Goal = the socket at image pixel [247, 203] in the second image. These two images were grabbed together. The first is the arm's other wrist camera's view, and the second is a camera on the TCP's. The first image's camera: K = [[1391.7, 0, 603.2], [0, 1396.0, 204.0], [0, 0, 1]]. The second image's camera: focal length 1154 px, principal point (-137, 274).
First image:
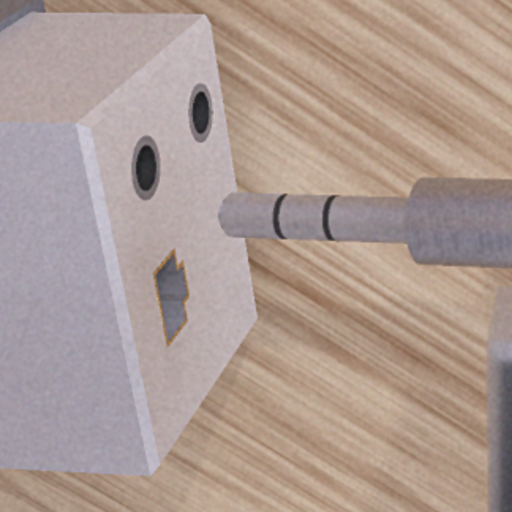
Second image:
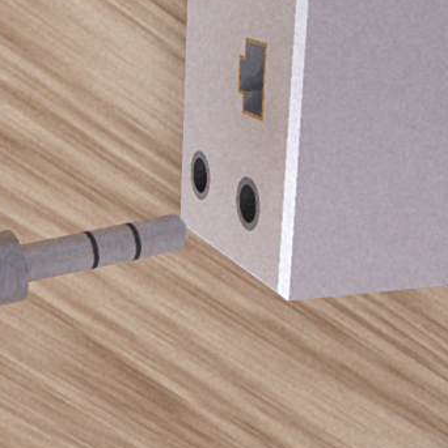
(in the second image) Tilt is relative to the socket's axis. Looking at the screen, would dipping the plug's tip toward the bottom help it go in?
Yes
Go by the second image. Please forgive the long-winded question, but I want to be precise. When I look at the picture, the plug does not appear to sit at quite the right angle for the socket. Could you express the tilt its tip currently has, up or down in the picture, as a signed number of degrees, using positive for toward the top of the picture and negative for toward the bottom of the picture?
+6°
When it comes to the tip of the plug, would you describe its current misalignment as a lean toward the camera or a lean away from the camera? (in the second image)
Away
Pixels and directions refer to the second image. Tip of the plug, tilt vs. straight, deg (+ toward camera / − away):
-6°
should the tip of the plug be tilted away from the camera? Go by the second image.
no
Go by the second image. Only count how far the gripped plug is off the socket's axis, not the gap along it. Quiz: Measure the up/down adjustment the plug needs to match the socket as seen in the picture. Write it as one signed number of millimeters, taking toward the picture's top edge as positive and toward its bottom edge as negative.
+3.7 mm
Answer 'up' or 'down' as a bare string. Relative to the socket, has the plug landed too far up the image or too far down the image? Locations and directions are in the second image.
down
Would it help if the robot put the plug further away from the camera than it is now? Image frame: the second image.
Yes
